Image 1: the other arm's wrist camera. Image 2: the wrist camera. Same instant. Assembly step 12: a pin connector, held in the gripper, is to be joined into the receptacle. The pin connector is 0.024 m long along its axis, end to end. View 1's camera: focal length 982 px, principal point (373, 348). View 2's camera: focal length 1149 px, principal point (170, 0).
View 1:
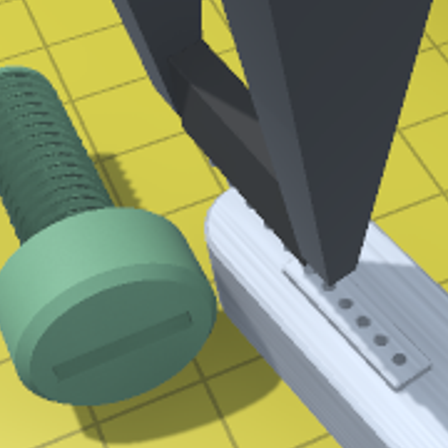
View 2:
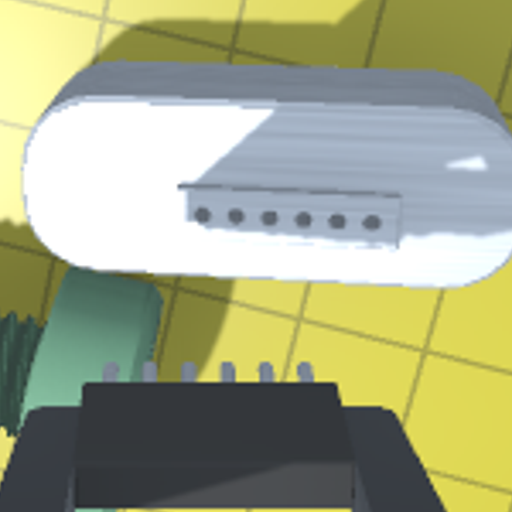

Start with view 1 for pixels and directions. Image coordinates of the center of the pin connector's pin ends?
(261, 214)
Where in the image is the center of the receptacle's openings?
(354, 311)
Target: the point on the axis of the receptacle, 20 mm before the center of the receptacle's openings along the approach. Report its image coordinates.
(352, 240)
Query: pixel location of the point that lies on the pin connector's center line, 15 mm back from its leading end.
(253, 155)
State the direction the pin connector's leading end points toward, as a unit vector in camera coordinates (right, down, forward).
[-0.03, 0.44, 0.90]
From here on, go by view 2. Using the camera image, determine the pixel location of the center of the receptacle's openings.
(286, 219)
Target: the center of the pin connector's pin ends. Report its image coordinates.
(207, 368)
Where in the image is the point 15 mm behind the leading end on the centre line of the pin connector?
(211, 439)
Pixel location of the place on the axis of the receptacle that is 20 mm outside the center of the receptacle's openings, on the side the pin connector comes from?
(284, 278)
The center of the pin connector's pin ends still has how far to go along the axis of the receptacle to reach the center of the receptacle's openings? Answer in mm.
25.5 mm
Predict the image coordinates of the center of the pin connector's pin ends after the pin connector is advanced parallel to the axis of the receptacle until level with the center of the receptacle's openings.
(221, 282)
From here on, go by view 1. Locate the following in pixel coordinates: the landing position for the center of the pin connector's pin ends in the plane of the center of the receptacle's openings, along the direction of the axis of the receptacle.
(274, 307)
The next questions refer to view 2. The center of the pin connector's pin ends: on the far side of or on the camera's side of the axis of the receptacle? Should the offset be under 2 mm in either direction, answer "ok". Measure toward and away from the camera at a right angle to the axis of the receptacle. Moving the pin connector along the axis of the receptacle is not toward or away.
Far side
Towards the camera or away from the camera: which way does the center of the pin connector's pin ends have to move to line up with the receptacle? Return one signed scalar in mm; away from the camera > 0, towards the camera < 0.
-11.4
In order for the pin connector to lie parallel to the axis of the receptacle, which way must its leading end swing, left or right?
Right
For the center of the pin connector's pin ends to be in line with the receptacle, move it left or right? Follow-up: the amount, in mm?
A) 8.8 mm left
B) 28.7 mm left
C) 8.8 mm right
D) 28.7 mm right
C
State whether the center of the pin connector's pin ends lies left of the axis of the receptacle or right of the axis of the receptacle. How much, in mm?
8.8 mm left
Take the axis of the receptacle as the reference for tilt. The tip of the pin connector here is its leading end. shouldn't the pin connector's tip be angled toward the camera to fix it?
no
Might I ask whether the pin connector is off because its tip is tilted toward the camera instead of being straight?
Yes
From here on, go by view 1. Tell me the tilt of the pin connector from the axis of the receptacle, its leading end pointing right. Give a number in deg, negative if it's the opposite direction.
-1
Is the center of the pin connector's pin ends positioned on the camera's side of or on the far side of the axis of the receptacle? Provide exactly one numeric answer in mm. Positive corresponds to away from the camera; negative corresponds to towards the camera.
2.4
